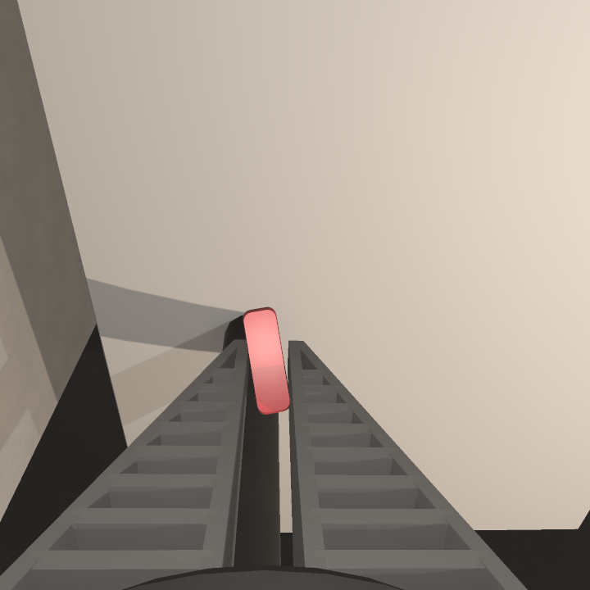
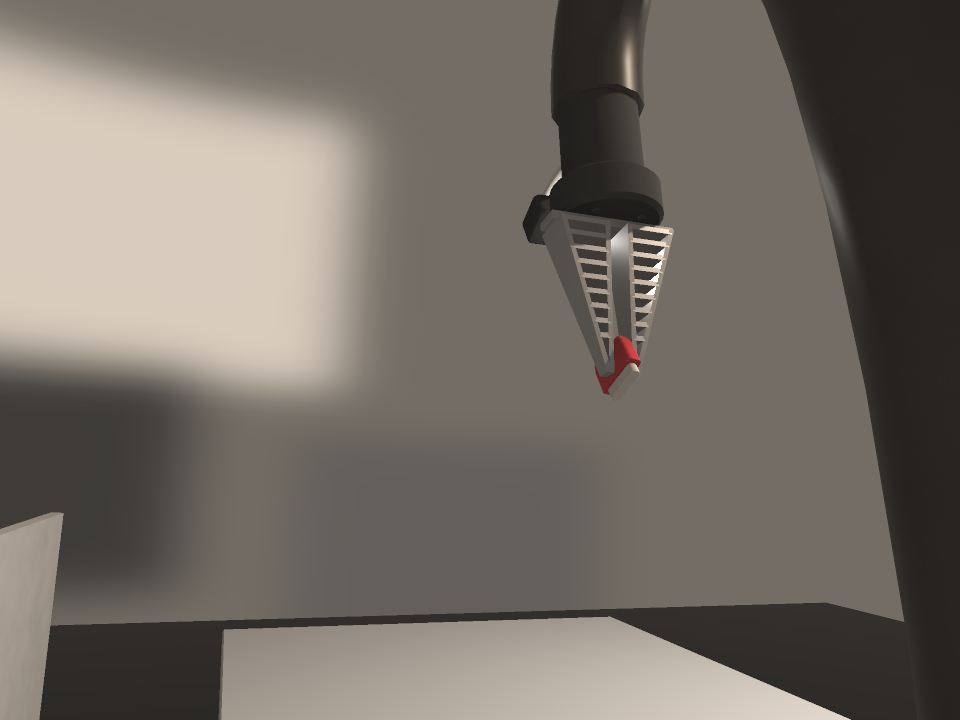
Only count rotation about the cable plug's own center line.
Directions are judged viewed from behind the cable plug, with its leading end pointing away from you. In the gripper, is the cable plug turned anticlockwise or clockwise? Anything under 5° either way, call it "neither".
Anticlockwise

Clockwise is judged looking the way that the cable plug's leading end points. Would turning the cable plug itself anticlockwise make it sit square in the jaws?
No
